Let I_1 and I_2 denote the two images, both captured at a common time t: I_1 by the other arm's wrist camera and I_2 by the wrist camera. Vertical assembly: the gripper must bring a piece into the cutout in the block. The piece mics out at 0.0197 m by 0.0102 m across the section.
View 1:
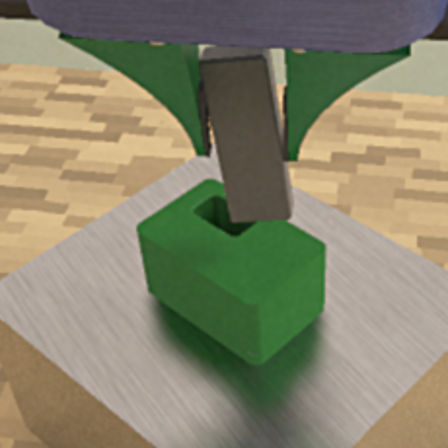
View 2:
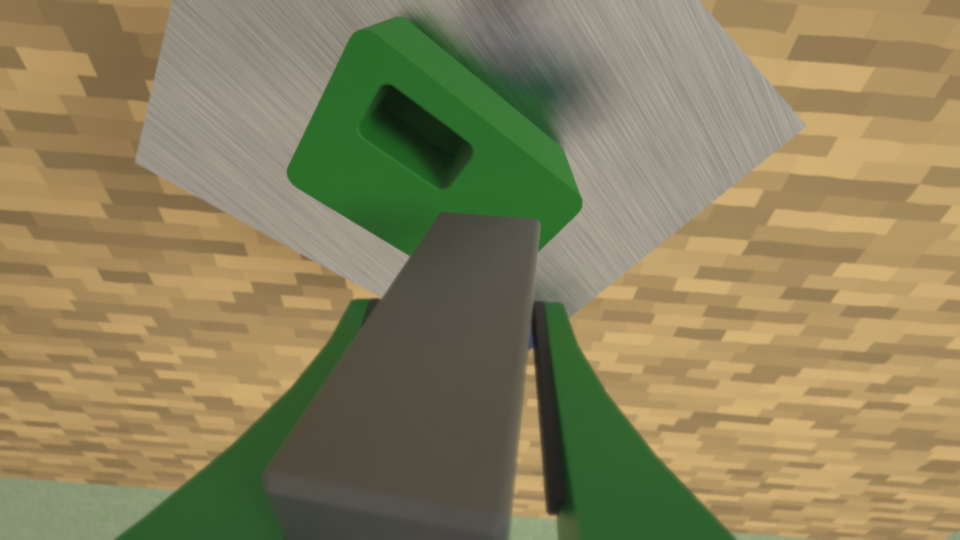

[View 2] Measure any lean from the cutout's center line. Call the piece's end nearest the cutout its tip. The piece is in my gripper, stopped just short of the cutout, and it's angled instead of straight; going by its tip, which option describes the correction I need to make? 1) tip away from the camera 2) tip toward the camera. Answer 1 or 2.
2
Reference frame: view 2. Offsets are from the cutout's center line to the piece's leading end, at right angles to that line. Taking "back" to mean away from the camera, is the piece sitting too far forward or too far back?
too far back
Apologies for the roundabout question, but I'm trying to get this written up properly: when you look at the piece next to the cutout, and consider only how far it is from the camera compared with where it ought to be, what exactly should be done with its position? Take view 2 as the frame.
Move it closer to the camera
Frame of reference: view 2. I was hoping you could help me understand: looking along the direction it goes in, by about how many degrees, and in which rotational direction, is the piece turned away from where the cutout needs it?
37° counterclockwise
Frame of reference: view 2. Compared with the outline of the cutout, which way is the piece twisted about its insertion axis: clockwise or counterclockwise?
It's twisted counterclockwise.
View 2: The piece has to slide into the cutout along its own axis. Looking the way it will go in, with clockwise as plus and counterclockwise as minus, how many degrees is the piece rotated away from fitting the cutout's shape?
-37°
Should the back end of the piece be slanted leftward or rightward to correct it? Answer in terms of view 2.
It should be slanted rightward.
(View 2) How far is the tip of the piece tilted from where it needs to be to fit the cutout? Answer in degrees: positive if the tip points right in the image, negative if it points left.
+9°
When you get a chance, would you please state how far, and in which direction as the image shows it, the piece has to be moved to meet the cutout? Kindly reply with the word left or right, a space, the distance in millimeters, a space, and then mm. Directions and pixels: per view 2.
left 18.5 mm
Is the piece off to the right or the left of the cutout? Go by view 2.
It's off to the right.
